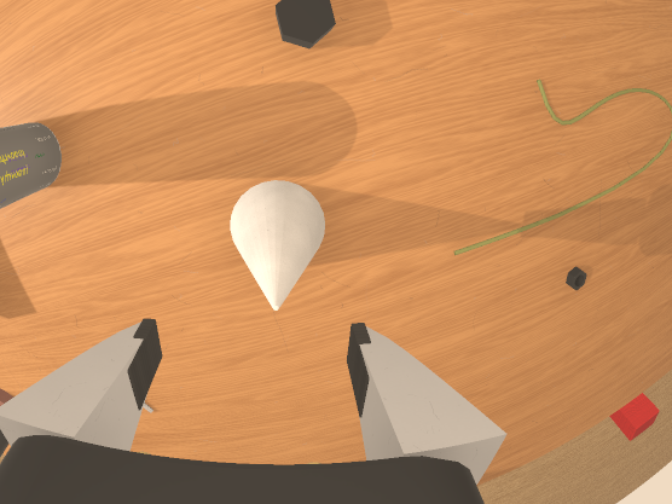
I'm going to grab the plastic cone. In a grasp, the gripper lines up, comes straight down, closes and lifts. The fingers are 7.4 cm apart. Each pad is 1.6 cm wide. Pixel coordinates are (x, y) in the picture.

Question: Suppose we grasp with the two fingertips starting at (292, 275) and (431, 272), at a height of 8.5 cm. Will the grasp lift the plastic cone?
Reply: No
